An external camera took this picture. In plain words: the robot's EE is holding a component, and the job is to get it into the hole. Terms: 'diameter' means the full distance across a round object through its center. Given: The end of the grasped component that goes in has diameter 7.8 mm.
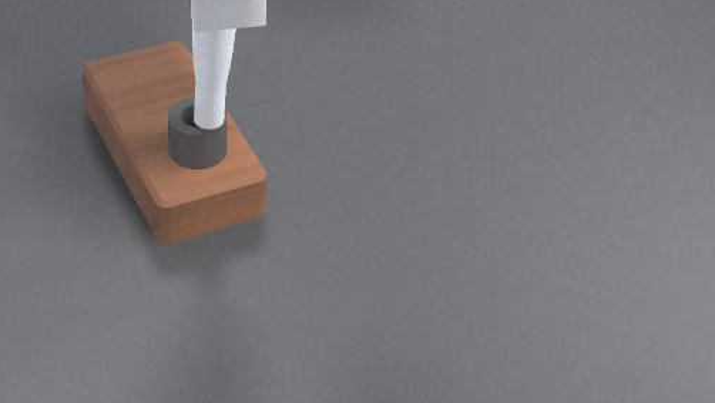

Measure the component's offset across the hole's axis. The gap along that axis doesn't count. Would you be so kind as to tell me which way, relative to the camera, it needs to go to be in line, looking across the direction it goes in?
Away from the camera
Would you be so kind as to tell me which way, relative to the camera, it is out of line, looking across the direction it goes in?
Toward the camera
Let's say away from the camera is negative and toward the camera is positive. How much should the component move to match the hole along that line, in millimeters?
-4.8 mm
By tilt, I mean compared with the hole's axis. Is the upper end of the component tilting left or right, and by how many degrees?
Right, 3 degrees
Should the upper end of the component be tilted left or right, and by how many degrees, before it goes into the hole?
Left, 3 degrees
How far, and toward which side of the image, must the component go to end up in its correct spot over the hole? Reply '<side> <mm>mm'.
left 2.9mm
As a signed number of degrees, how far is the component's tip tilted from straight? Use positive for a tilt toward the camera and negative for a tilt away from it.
+3°
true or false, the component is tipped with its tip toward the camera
true
